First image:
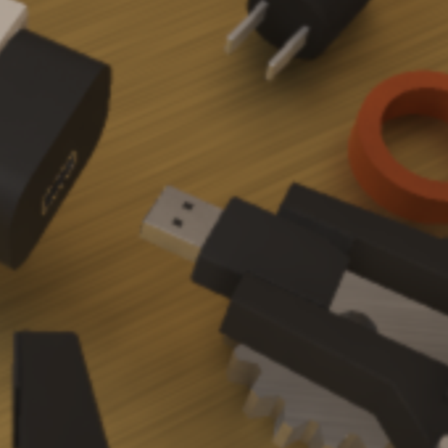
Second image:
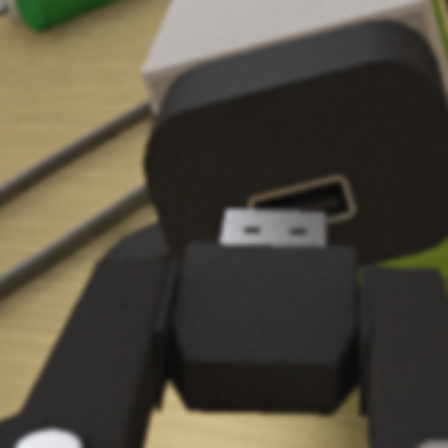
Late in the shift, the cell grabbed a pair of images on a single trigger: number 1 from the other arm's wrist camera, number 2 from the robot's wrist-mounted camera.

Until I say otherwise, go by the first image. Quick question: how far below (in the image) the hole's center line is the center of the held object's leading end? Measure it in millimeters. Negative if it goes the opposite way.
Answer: -3
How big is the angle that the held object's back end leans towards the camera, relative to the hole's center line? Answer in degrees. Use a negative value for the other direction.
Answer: 0
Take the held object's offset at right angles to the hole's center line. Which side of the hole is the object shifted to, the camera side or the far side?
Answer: The camera side, 6 mm.
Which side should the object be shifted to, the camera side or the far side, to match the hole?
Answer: The far side, 6 mm.
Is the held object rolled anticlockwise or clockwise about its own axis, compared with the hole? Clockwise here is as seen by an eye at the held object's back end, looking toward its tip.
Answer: Clockwise
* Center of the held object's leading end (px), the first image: x=152, y=210
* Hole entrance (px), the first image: x=58, y=182
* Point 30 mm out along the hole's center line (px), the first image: x=196, y=247
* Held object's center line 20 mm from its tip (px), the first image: x=250, y=254
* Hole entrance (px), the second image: x=301, y=207
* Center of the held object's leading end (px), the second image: x=276, y=227
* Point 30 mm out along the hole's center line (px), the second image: x=293, y=314
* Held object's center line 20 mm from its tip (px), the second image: x=268, y=306
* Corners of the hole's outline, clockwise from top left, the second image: x=250, y=201, x=341, y=178, x=352, y=212, x=261, y=235
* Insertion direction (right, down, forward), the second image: [-0.03, -0.33, 0.94]
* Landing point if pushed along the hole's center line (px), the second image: x=283, y=163
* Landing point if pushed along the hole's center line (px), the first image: x=57, y=166
